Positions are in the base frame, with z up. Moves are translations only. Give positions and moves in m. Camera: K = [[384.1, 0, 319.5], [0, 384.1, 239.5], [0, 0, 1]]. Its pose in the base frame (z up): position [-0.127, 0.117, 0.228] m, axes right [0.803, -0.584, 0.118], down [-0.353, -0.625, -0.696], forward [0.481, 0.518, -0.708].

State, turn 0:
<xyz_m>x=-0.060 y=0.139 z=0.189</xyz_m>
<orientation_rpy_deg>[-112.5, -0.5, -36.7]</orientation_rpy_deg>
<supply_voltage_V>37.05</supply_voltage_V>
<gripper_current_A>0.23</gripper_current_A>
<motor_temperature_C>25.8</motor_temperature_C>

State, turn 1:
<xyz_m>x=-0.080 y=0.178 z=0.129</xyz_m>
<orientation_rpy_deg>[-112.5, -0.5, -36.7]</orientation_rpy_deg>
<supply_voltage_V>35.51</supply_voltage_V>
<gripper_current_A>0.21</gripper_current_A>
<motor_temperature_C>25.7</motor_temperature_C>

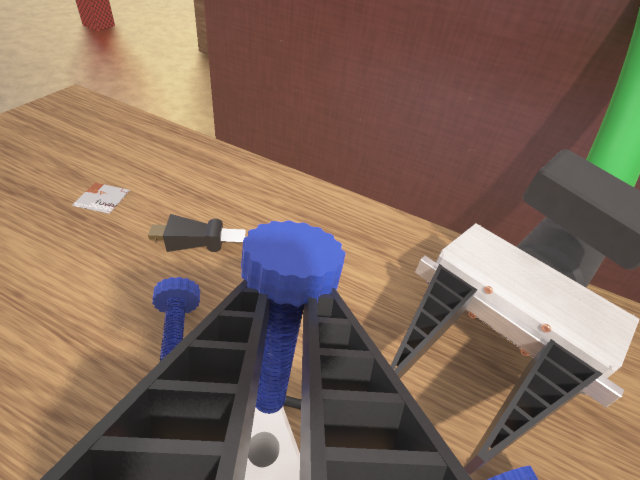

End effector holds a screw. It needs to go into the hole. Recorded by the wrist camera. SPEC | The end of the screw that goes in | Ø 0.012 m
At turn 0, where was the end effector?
x=-0.060 y=0.139 z=0.189
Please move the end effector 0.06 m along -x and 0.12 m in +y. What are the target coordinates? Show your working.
Now at x=-0.080 y=0.178 z=0.129
Move by x=-0.060 y=0.120 z=0.000
x: -0.080 - 0.060 = -0.140
y: 0.178 + 0.120 = 0.298
z: 0.129 + 0.000 = 0.129
Final answer: x=-0.140 y=0.298 z=0.129
